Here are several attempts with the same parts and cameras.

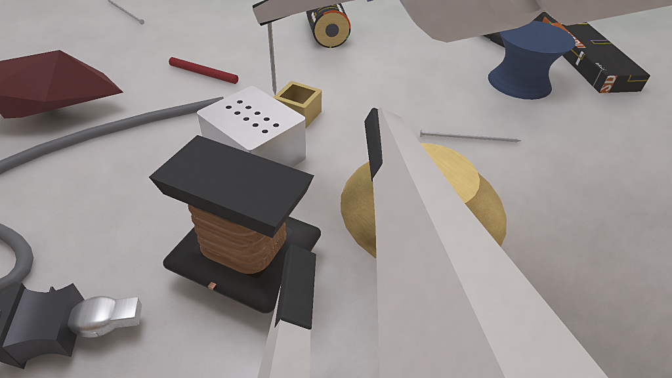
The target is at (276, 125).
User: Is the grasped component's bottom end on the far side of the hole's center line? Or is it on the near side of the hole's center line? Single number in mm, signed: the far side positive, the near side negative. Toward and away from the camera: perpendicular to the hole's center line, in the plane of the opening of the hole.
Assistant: 3.5

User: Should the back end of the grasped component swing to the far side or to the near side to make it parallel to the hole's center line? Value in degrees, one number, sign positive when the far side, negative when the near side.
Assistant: 0.0

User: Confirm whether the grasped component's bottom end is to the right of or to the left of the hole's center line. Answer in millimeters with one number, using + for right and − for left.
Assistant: 0.7
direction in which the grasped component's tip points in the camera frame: [-0.03, 0.71, 0.70]

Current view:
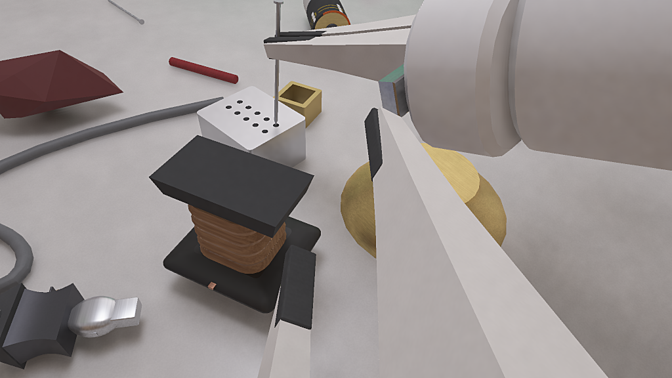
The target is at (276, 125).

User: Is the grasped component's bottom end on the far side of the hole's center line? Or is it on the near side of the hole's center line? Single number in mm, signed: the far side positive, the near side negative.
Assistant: -1.0

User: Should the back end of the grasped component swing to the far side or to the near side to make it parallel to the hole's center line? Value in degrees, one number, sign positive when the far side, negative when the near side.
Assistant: -5.7

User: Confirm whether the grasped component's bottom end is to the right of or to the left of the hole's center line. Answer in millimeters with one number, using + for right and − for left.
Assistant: -0.1
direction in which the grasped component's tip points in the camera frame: [-0.11, 0.78, 0.61]

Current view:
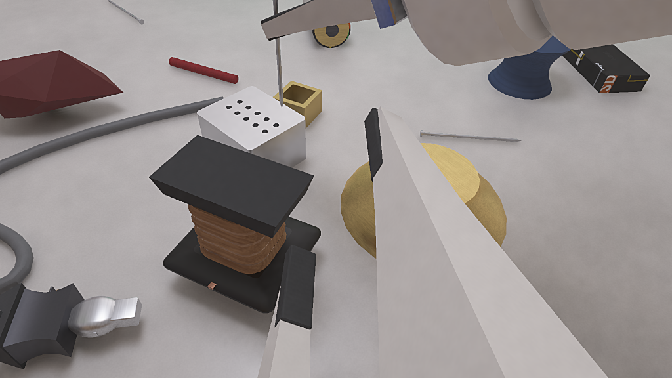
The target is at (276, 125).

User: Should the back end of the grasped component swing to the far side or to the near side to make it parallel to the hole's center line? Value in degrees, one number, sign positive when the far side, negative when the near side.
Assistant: 0.0

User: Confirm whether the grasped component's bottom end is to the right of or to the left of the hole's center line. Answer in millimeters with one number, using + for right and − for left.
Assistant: 3.9
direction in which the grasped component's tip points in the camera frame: [-0.04, 0.71, 0.70]

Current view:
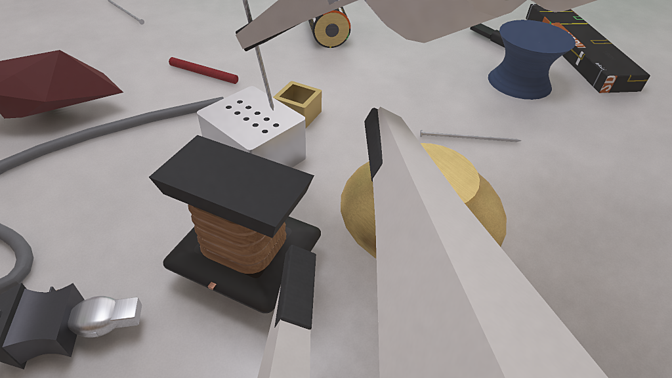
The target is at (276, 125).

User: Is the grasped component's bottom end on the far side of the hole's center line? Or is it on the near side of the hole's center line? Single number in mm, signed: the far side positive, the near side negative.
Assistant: -2.5

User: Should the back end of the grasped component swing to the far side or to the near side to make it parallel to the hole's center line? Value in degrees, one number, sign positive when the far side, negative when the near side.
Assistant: 6.9

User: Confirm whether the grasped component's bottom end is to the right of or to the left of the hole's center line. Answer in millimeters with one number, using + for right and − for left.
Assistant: -1.0
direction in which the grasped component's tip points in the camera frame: [0.07, 0.61, 0.79]

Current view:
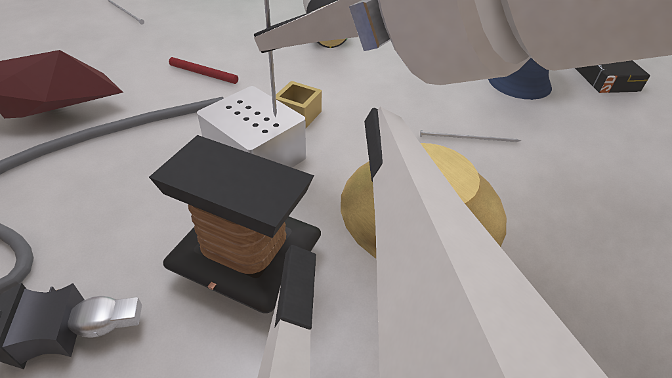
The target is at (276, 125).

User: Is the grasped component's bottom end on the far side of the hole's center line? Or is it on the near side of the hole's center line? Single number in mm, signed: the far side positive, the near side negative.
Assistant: 0.0

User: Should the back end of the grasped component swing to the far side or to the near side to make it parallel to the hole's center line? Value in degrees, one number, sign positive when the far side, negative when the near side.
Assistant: 0.0

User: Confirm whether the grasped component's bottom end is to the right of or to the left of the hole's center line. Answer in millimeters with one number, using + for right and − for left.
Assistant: 0.0
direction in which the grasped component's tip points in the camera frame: [-0.04, 0.71, 0.70]

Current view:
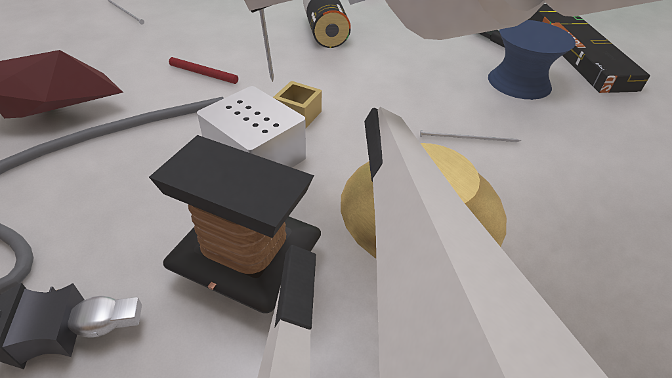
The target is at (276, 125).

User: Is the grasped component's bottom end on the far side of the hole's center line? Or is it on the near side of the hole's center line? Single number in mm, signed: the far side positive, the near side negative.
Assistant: 1.3

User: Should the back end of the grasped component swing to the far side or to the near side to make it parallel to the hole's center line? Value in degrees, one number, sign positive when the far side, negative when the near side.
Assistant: 4.7

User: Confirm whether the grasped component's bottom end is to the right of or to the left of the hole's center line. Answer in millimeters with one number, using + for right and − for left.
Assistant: 0.0
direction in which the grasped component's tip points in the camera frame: [0.02, 0.65, 0.76]

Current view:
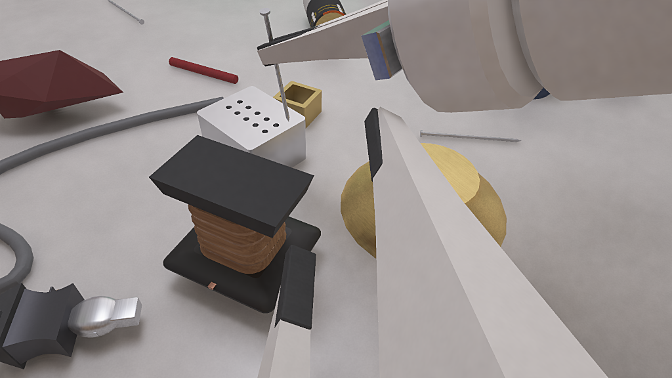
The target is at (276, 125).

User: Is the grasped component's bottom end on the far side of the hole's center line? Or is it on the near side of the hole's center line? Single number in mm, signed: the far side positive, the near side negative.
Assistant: -1.9

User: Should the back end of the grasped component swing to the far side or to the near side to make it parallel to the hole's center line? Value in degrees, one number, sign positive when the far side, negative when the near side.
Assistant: 7.3

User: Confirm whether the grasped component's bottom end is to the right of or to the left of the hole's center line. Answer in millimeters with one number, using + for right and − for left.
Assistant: 7.2
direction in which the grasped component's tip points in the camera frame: [0.07, 0.61, 0.79]

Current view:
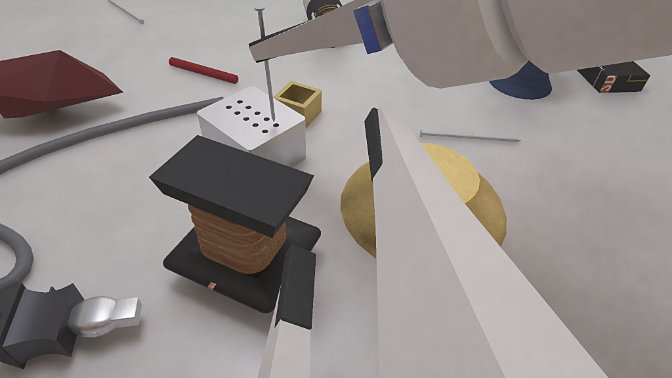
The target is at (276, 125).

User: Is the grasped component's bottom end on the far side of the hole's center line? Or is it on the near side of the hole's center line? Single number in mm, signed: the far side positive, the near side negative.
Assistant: 1.4

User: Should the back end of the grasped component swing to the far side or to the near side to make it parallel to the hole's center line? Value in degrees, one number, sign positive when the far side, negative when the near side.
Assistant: 3.5

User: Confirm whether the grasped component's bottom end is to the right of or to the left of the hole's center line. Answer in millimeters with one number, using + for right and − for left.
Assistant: -1.0
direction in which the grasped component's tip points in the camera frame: [-0.01, 0.67, 0.75]
